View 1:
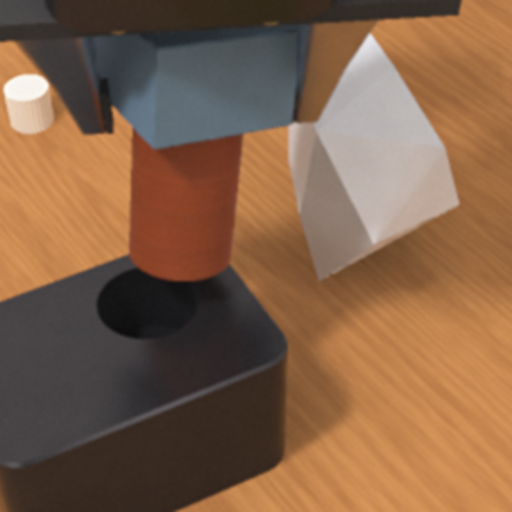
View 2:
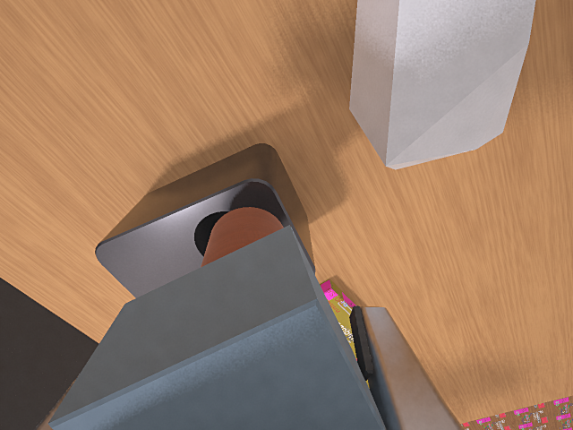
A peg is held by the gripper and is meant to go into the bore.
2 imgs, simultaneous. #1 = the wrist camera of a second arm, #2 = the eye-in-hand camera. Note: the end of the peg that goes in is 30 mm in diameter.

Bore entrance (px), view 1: (147, 301)
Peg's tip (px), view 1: (180, 252)
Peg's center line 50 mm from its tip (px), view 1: (190, 89)
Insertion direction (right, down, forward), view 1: [0.06, 0.63, 0.77]
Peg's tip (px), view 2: (248, 243)
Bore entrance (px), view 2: (228, 241)
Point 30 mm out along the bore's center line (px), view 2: (214, 291)
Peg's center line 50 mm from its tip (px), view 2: (249, 341)
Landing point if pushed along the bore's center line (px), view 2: (251, 226)
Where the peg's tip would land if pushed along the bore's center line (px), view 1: (182, 281)
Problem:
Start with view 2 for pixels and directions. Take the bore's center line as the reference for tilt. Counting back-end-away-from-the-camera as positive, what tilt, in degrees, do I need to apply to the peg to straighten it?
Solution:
11 degrees
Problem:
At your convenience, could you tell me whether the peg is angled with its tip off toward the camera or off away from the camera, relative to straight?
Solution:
Away
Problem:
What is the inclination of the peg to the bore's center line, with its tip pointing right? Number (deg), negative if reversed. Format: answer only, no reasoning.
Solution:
-4
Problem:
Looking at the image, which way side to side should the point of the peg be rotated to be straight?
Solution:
Right
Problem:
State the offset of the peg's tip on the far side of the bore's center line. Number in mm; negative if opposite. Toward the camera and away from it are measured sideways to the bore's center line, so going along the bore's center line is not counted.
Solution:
-10.0
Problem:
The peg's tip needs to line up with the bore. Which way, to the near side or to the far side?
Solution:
Far side
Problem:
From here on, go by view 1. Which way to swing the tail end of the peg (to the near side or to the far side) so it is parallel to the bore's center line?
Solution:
Near side
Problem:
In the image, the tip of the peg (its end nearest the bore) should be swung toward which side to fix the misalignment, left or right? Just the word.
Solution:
right
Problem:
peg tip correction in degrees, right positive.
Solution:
7
